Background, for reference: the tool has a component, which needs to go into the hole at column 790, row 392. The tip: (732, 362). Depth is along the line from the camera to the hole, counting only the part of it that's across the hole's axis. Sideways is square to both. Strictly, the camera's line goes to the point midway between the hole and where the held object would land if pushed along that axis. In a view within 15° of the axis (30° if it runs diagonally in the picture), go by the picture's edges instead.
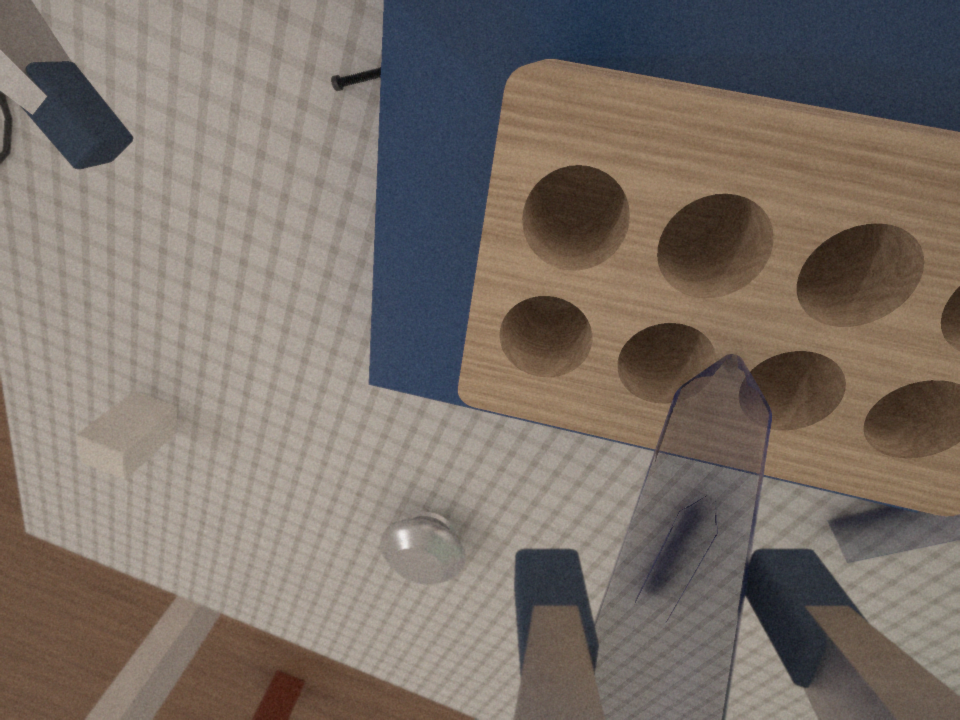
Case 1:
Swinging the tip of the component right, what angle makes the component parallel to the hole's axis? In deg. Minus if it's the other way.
-21

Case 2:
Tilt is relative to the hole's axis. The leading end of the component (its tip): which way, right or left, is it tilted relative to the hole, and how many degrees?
Right, 21°

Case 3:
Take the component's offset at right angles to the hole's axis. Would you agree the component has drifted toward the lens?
Yes

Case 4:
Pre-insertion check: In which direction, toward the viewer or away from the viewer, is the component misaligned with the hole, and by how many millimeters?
Toward the viewer, 13.7 mm
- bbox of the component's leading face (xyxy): [721, 354, 744, 370]
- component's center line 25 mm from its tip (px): (711, 443)
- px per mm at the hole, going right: 5.1
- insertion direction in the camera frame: [0.18, -0.51, 0.84]

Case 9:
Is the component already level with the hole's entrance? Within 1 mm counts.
yes
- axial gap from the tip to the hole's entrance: 1.0 mm
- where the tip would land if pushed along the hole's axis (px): (731, 360)
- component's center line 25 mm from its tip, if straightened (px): (765, 435)
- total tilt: 21 deg
